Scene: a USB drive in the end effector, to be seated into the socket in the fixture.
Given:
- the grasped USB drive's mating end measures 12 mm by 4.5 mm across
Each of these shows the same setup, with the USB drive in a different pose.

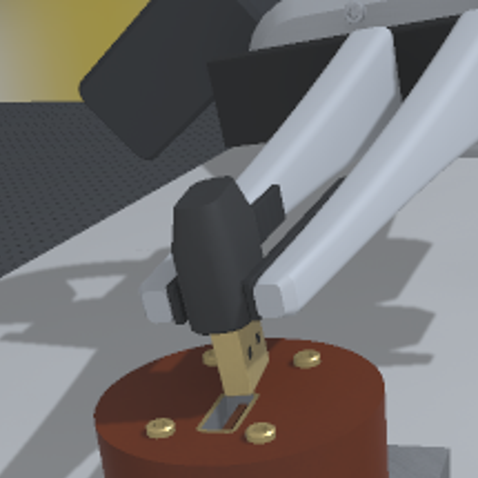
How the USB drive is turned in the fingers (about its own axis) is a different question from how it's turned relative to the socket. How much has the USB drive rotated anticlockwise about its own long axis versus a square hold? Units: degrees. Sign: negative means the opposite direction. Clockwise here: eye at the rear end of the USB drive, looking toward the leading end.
9

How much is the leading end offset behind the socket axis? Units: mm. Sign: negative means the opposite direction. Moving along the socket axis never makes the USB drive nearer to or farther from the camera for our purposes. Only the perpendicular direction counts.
8.1

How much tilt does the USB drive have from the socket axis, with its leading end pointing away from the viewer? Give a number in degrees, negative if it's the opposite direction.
1

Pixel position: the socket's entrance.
[228, 411]

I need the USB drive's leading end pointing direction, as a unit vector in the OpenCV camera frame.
[0.25, 0.83, 0.50]

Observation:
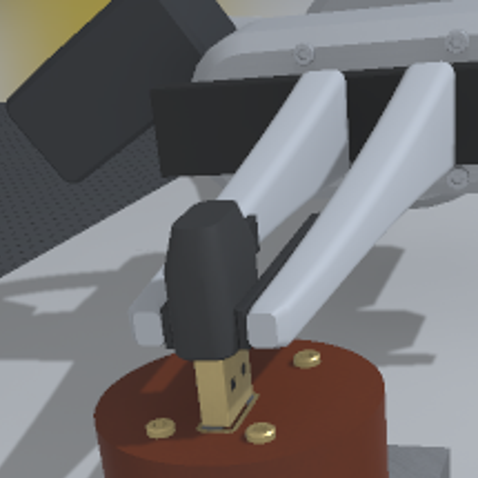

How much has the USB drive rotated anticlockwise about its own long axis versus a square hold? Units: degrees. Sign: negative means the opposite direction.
0

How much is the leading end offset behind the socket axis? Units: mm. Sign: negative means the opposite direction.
0.0

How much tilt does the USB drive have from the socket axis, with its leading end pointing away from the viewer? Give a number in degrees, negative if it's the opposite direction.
0

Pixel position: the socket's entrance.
[228, 411]

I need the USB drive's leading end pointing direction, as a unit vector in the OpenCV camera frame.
[0.14, 0.85, 0.51]
